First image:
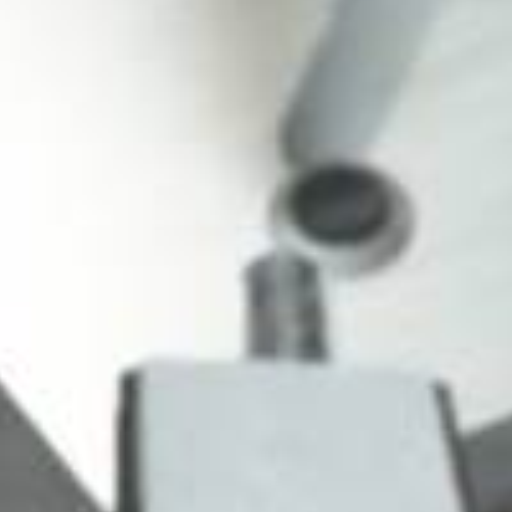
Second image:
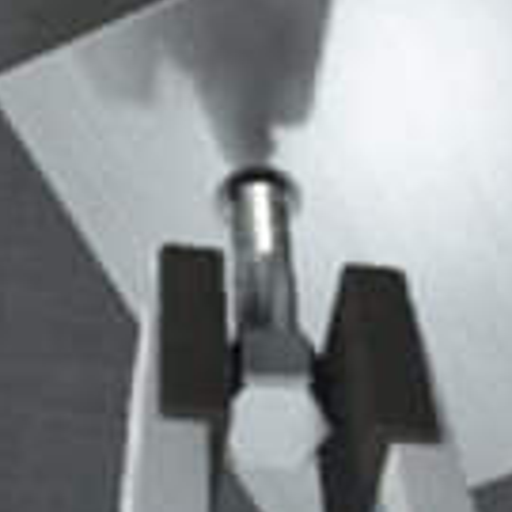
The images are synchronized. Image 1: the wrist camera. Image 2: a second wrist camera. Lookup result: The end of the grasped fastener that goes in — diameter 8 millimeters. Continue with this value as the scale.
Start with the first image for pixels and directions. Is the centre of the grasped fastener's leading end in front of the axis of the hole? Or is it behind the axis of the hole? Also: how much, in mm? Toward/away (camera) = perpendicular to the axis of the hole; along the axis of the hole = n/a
0.2 mm behind

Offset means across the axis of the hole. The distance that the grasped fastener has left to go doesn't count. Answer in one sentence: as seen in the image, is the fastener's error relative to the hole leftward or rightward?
Its error is leftward.

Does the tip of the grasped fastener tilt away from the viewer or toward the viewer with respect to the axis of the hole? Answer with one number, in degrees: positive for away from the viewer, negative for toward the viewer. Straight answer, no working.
0.0
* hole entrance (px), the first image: (340, 221)
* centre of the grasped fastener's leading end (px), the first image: (285, 283)
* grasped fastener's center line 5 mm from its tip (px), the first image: (286, 325)
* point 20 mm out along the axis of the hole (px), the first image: (351, 389)
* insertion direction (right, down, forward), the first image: [0.05, -0.43, 0.90]
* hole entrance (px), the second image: (258, 202)
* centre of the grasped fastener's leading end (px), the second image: (259, 206)
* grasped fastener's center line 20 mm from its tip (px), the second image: (265, 305)
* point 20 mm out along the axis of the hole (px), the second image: (263, 295)
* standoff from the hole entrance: 7.5 mm
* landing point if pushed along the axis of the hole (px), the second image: (258, 174)
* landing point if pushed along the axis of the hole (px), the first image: (284, 224)
